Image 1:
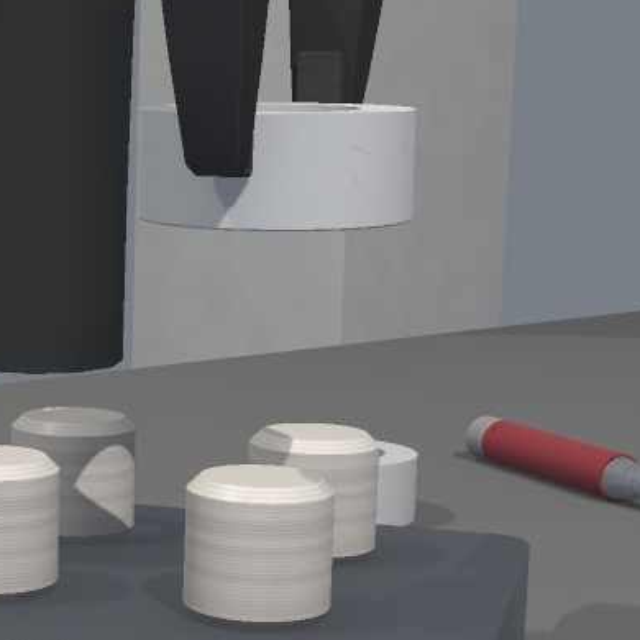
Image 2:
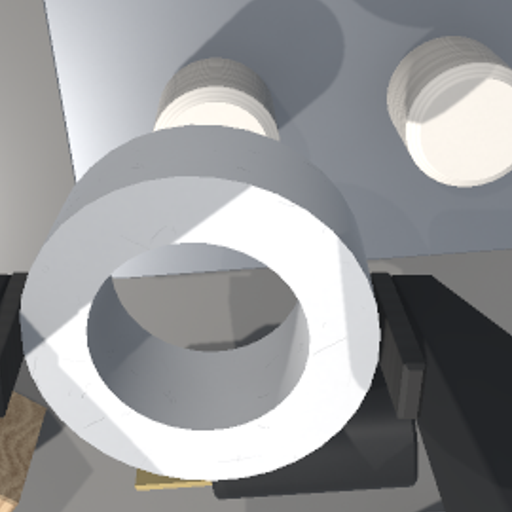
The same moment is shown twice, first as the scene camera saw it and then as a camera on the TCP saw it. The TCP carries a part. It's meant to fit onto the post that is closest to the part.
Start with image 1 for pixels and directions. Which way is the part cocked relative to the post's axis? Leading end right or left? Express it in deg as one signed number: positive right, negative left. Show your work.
Leading end at (273, 217)
10 mm back along its center line: (274, 146)
If it were straight, that would be at (275, 146)
The difference has a component of 1.0 px left
At about 7.06 px/mm, that's 1.0 / 7.06 = 0.1 mm
Its rear end leans asin(0.1 / 10) = 1° that way, so its leading end points right
Answer: +1

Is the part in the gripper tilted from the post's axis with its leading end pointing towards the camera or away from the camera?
away

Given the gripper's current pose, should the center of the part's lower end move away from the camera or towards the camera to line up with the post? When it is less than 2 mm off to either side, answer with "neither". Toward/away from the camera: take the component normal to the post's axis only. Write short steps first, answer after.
Image 1: leading end at (273, 217), post at (260, 475)
Image 2: leading end at (206, 270), post at (215, 152)
Let g be the gap along the axis, d the offset away from image 1's camera, and s the offset to the right in image 1
s ≈ 0.5 mm
In image 1 it looks 37.1 mm out along the axis: 0.98 g + 0.19 d = 37.1
In image 2 it looks -0.9 mm across the axis (right is positive): 0.95 d + 0.31 s = -0.9
Solving: g = 38.1 mm, d = -1.1 mm
Answer: neither
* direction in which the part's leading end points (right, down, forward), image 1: [0.00, 0.98, 0.21]
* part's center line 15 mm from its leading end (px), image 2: (197, 339)
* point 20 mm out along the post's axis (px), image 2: (214, 204)
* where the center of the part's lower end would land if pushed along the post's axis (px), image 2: (210, 157)
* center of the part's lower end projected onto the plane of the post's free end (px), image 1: (264, 477)

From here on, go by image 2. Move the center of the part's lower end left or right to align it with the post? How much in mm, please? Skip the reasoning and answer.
right, 0.9 mm
